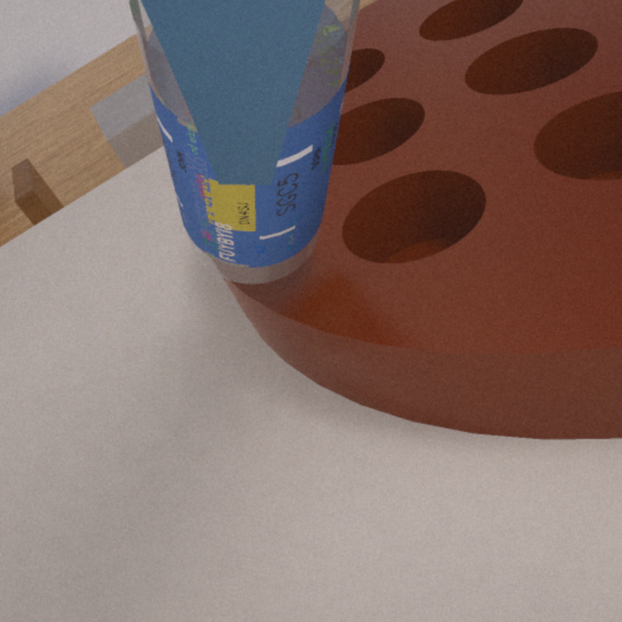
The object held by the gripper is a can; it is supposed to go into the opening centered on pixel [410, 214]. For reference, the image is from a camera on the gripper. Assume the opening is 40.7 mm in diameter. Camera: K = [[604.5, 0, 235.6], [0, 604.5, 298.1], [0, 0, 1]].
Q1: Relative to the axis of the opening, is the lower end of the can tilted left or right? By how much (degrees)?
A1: Left, 16.7°

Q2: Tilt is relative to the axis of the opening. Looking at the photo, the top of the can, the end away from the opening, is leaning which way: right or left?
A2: right

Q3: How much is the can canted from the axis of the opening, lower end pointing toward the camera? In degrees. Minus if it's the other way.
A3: -29.4

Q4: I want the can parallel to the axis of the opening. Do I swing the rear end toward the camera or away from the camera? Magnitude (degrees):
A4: Away, 29.4°
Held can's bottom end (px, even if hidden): (252, 225)
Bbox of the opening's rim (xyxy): [342, 170, 485, 263]
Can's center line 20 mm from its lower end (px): (251, 186)
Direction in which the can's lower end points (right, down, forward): [0.04, 0.39, 0.92]
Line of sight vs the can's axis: 29.8°
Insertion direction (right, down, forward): [0.42, 0.68, 0.60]
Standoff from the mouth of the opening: 17.2 mm
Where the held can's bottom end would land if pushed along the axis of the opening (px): (275, 268)
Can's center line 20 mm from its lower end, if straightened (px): (222, 168)
